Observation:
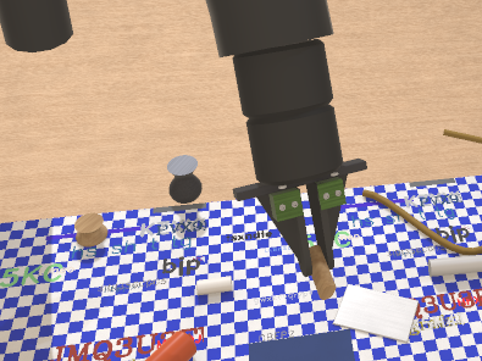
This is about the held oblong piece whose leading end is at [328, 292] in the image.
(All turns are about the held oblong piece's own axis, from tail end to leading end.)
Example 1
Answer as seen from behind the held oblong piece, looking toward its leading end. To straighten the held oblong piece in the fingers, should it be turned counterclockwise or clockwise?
Clockwise
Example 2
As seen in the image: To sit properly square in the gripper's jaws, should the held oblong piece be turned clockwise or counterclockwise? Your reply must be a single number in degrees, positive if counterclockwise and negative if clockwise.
20
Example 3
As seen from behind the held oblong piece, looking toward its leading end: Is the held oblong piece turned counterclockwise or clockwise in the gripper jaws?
Counterclockwise
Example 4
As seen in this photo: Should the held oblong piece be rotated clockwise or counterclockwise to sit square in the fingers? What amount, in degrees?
20° counterclockwise
